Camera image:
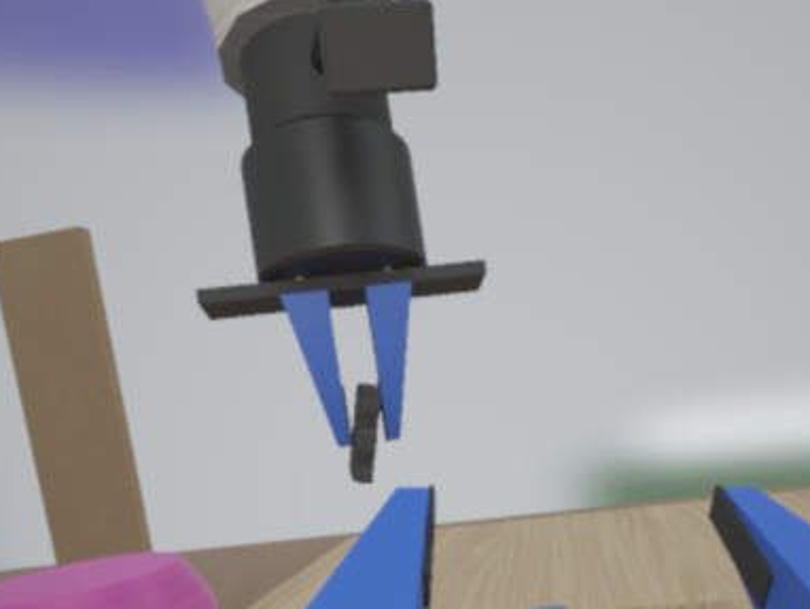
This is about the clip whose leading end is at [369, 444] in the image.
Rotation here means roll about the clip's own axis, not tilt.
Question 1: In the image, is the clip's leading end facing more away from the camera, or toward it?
Toward
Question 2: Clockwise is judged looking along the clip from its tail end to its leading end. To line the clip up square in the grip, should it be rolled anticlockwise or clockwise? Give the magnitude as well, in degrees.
Clockwise, 13.5°
